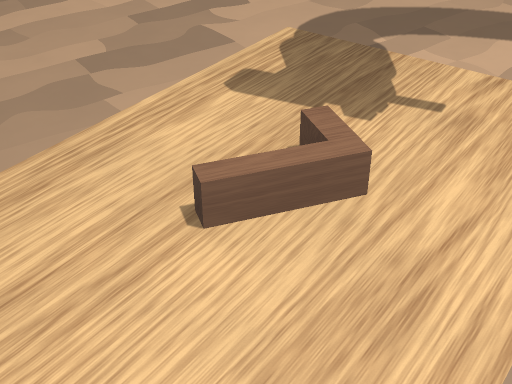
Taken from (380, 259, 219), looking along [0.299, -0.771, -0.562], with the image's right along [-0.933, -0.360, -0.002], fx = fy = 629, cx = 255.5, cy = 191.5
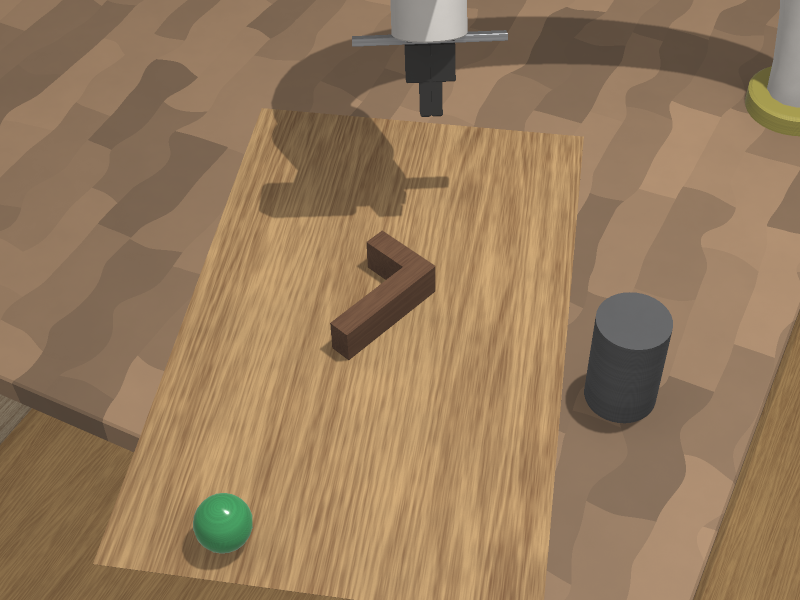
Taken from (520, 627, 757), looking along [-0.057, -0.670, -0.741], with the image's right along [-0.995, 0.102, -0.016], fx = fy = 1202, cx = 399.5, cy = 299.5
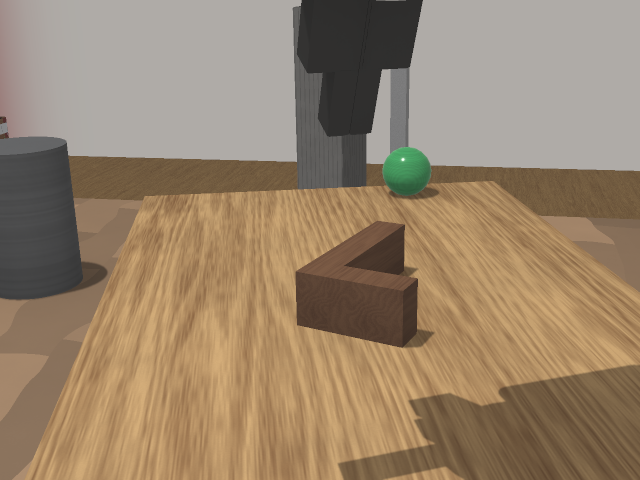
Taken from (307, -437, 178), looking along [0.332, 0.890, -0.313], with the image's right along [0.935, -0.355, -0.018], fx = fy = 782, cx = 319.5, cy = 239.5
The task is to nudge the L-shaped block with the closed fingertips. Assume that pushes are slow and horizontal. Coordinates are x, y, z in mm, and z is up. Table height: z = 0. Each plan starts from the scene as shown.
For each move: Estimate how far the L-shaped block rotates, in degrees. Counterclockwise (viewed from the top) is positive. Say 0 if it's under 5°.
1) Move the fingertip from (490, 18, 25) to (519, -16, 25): -23
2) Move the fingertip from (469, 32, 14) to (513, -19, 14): -27
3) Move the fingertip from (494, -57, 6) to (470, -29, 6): 14
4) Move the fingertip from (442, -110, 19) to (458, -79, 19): 0
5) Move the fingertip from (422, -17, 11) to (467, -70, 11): 40
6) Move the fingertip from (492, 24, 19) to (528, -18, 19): -27
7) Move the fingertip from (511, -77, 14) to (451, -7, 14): 39
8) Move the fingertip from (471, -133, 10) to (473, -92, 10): 0
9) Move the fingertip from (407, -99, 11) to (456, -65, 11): 0
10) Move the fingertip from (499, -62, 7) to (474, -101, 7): -25
